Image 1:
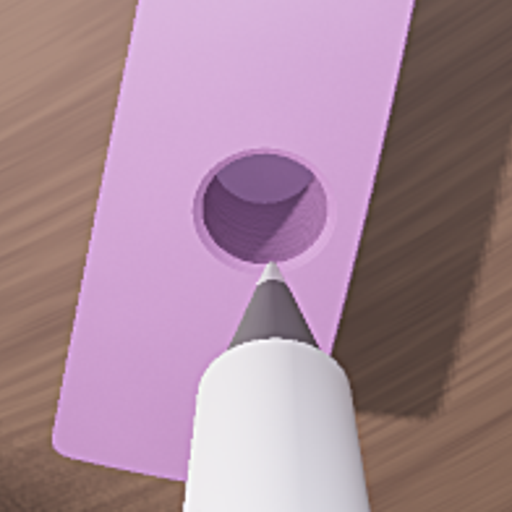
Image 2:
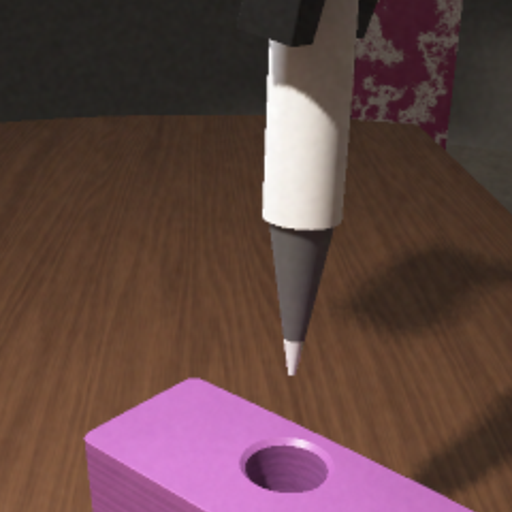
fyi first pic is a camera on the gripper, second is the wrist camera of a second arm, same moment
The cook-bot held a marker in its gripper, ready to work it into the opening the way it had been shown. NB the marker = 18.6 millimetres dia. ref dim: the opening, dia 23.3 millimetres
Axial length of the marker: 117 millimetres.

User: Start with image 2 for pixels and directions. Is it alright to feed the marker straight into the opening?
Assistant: Yes. It's lined up and straight, so guide it straight in.
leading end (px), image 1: [271, 267]
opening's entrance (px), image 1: [264, 213]
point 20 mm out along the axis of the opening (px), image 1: [265, 253]
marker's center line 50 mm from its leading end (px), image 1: [275, 427]
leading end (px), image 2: [291, 374]
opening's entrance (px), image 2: [287, 464]
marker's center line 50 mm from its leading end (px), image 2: [304, 189]
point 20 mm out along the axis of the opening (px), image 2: [291, 402]
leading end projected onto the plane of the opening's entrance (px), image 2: [285, 461]
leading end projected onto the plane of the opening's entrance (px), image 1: [270, 208]
